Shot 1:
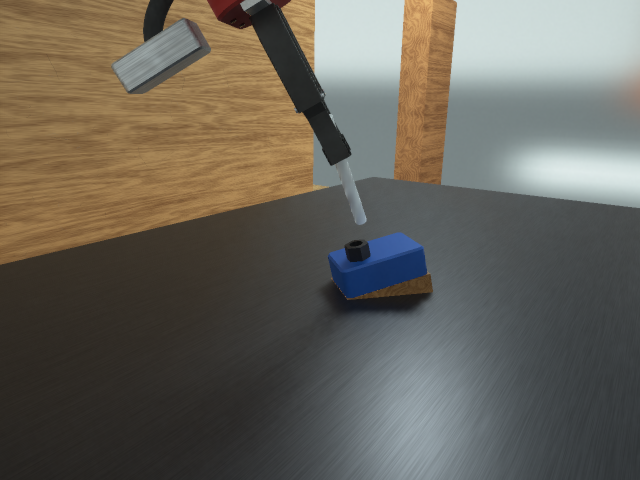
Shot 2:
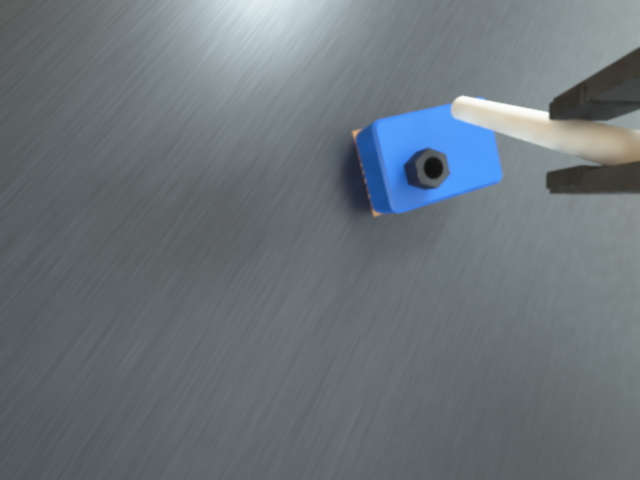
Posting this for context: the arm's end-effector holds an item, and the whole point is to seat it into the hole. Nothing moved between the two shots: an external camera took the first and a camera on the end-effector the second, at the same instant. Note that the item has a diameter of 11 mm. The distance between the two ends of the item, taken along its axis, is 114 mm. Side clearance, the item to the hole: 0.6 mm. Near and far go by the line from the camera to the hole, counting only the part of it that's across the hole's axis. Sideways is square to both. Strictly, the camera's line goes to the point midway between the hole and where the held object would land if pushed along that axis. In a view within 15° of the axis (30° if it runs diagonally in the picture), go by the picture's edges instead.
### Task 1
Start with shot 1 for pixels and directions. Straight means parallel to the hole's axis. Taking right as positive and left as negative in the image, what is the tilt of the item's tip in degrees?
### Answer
6°

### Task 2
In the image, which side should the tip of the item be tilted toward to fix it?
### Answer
Left

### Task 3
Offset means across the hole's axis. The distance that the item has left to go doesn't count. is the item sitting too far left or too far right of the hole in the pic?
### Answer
too far right

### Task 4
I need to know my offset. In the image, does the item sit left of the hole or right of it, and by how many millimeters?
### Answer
Right of it, 8.5 mm

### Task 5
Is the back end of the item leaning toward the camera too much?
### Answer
Yes

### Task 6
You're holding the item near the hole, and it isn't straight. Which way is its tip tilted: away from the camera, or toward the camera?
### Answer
away

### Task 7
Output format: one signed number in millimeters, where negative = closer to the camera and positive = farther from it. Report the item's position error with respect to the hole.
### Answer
29.3
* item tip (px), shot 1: (361, 220)
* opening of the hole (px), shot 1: (356, 243)
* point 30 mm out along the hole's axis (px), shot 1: (349, 212)
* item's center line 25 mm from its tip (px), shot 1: (354, 201)
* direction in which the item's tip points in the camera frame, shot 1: [0.30, 0.69, 0.66]
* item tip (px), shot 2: (460, 108)
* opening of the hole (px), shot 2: (433, 168)
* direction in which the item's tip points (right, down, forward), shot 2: [-0.16, -0.43, 0.89]
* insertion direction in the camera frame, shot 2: [-0.29, -0.04, 0.96]
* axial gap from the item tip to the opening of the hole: 1.09 cm
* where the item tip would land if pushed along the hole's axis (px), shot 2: (448, 113)
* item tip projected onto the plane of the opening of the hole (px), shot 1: (363, 231)

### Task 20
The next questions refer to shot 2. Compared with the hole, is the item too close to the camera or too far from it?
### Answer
Too far

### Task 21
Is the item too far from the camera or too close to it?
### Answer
Too far from the camera, by 17.9 mm.
